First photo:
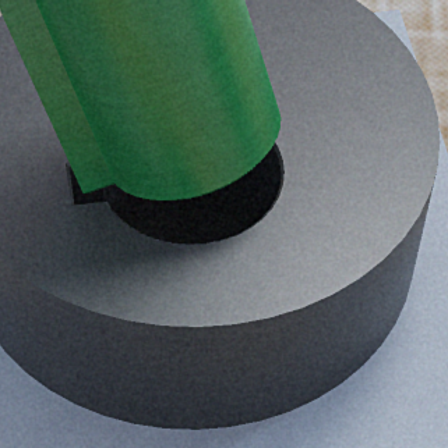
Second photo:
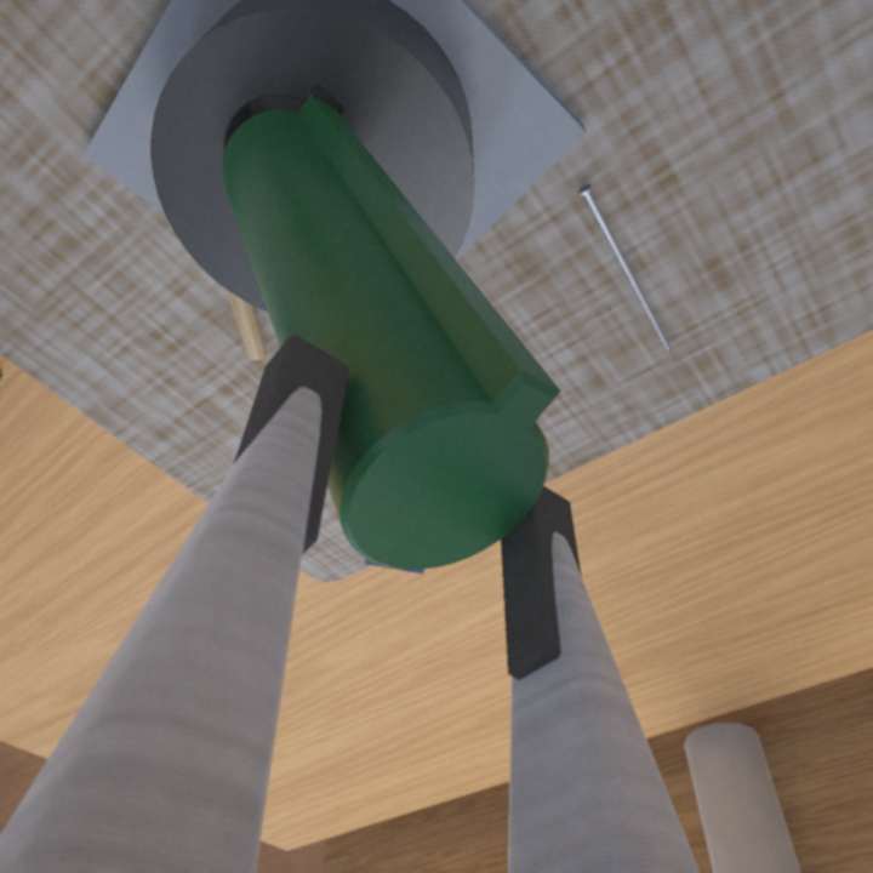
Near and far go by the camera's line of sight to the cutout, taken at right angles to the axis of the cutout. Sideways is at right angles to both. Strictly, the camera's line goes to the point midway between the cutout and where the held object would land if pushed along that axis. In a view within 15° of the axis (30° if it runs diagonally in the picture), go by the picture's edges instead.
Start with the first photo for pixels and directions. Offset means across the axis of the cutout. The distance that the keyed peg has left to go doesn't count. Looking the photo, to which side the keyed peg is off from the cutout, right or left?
Right

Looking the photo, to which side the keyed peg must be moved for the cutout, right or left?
Left

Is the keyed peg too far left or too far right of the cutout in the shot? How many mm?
Right, 1 mm

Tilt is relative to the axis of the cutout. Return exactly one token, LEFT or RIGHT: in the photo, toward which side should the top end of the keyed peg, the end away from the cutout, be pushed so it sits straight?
RIGHT

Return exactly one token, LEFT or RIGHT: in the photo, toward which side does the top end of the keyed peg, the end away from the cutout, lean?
LEFT

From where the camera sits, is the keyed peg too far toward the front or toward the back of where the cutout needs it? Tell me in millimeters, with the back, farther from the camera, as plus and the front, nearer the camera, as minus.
+1 mm

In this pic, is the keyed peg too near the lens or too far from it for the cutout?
Too far

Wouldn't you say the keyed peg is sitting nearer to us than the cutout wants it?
No

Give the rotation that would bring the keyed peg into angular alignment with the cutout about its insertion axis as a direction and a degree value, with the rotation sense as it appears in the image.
clockwise 3.7 deg

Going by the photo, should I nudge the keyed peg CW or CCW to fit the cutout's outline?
Nudge it 3.7° CW.

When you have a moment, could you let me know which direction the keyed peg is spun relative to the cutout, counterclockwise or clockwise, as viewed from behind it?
Counterclockwise

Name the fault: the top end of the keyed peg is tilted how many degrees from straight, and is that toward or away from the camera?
12.1 degrees away from the camera

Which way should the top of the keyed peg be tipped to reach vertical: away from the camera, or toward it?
toward
